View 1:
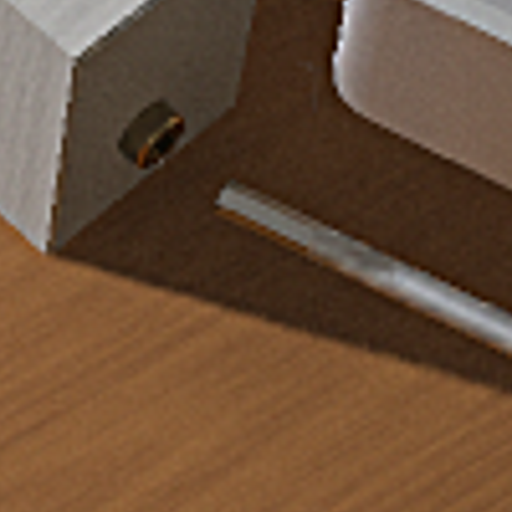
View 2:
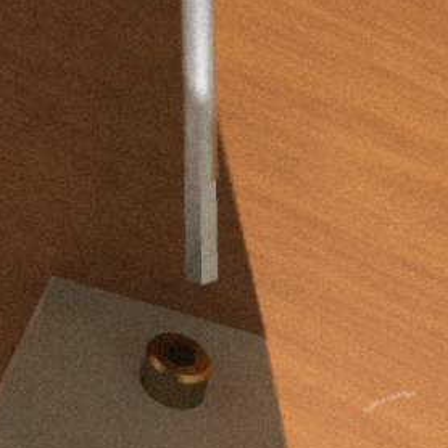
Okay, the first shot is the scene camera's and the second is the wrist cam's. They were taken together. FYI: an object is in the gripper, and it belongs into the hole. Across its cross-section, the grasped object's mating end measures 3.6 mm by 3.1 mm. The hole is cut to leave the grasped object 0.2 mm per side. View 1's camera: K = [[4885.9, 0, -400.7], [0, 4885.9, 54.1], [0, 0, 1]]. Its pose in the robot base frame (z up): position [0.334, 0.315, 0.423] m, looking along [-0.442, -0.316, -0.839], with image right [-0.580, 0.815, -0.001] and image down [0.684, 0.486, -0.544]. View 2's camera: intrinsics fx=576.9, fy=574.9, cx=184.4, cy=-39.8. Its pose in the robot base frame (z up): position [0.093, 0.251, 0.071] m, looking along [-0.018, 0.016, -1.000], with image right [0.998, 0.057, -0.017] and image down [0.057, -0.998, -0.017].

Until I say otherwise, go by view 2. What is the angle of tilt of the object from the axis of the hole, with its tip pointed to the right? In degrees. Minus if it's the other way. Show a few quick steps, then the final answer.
Tip at (201, 276)
20 mm back along its center line: (198, 76)
If it were straight, that would be at (255, 83)
The difference has a component of 56.1 px to the left
At about 10.11 px/mm, that's 56.1 / 10.11 = 5.5 mm
Its back end leans asin(5.5 / 20) = 16° that way, so its tip points to the right
Answer: 16
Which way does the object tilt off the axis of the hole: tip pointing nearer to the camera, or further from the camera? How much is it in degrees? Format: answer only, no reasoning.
Further, 4°
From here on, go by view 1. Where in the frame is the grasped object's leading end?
(221, 195)
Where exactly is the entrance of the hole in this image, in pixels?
(163, 145)
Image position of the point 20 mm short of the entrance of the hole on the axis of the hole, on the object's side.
(311, 274)
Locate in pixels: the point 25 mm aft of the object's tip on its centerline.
(453, 307)
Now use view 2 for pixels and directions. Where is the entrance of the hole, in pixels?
(180, 353)
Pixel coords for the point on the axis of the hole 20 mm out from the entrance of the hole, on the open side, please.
(234, 159)
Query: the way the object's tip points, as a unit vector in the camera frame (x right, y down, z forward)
[0.02, 1.00, 0.00]
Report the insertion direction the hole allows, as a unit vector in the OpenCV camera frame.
[-0.27, 0.96, -0.01]
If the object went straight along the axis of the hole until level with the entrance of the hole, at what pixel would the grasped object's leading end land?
(180, 353)
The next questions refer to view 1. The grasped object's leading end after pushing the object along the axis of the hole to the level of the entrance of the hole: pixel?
(163, 144)
